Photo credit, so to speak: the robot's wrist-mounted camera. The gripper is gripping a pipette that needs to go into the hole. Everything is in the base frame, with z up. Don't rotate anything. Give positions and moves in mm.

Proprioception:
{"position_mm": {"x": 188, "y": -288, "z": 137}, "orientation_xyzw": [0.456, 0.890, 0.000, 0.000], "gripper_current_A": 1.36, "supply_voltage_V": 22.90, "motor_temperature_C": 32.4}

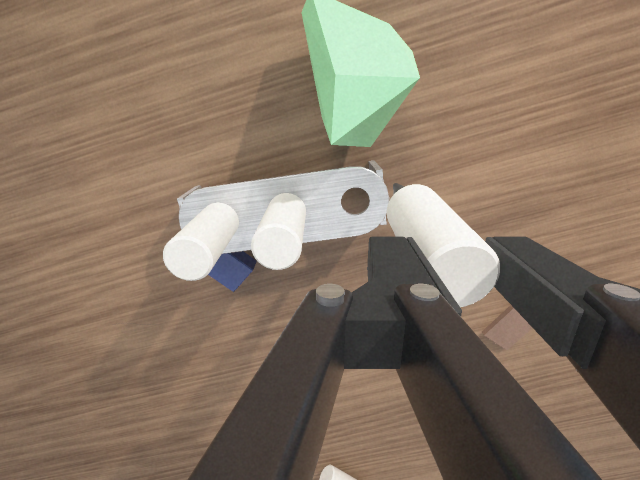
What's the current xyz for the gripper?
{"x": 188, "y": -288, "z": 137}

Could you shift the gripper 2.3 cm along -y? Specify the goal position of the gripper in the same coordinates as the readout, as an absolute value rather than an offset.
{"x": 188, "y": -311, "z": 137}
